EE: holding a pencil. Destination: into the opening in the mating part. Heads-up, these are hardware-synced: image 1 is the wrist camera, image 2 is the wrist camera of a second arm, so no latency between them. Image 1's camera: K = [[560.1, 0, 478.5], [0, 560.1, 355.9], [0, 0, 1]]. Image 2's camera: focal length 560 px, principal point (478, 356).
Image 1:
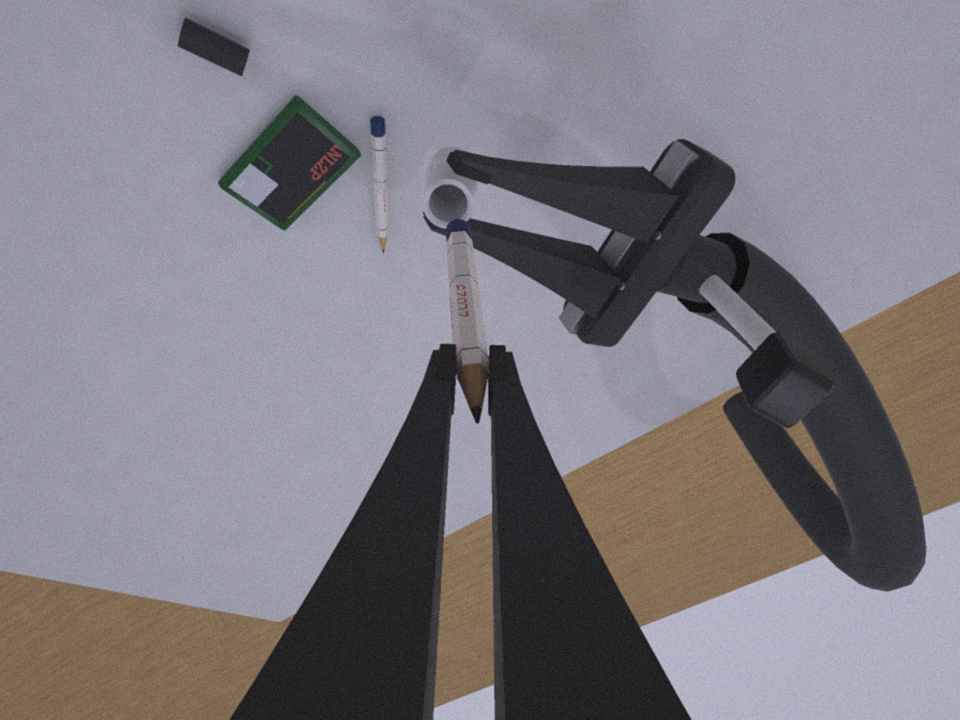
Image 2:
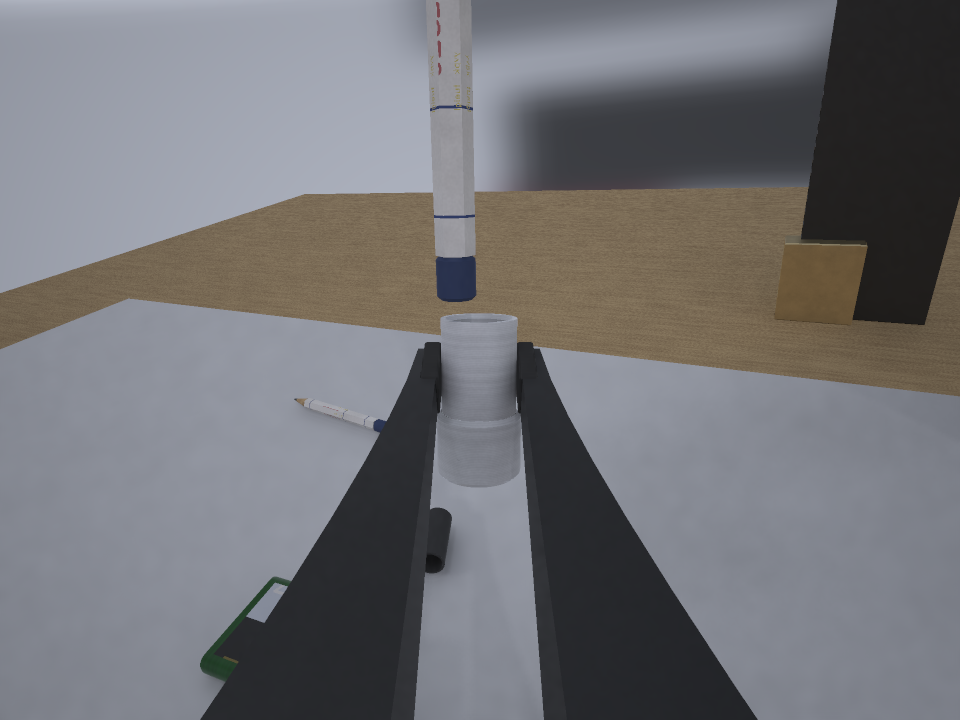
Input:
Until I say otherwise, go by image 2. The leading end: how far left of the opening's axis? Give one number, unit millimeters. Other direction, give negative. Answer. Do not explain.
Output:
6.2
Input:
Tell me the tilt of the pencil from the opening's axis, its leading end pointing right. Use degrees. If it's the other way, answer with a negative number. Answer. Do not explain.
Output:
1.0
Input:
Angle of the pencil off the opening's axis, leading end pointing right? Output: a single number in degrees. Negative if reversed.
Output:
1.0
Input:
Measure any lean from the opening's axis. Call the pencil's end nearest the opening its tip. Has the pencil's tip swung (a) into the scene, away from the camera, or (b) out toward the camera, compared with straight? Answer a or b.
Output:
a
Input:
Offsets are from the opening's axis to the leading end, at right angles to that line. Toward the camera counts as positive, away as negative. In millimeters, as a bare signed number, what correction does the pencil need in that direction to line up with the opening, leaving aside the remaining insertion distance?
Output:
-7.7
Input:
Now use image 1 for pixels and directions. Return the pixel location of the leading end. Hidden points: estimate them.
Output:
(458, 229)
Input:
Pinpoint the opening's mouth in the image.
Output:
(448, 204)
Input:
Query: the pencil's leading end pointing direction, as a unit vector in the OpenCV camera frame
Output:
[-0.07, -0.61, 0.79]
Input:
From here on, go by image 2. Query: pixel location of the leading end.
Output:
(456, 299)
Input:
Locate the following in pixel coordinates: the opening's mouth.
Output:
(478, 317)
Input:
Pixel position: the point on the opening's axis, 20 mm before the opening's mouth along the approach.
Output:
(478, 247)
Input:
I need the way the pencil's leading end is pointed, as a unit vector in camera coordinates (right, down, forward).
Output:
[0.02, 0.96, 0.29]
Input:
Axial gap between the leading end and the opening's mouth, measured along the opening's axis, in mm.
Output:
6.2 mm
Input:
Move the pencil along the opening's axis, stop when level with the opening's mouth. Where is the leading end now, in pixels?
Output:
(456, 321)
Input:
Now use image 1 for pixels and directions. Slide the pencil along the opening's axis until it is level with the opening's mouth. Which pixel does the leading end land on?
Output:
(458, 224)
